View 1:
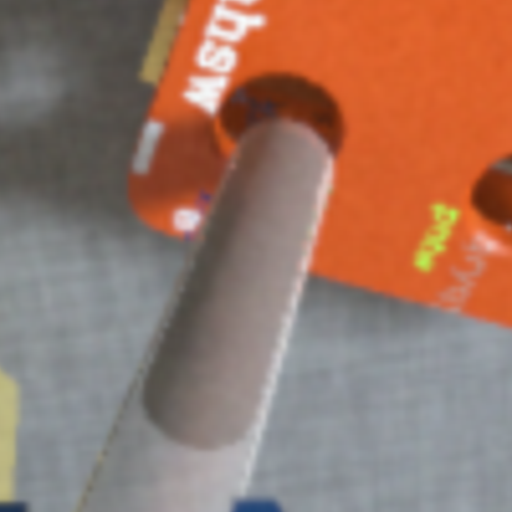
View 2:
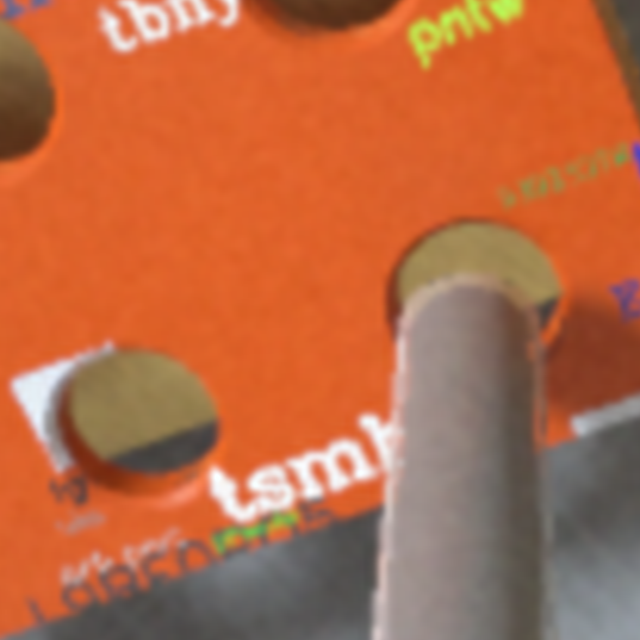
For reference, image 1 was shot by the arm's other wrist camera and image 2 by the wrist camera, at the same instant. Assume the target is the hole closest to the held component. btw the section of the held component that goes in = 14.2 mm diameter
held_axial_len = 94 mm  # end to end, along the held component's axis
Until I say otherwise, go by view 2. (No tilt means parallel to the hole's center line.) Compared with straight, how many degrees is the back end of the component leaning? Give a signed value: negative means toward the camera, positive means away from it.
+11°
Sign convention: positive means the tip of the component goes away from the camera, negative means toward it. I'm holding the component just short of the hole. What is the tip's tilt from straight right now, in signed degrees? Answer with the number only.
-11
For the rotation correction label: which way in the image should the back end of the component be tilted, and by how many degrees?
Left, 3°
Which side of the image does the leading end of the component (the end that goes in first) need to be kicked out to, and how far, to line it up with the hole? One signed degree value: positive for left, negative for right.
-3°
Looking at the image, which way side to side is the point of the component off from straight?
Left
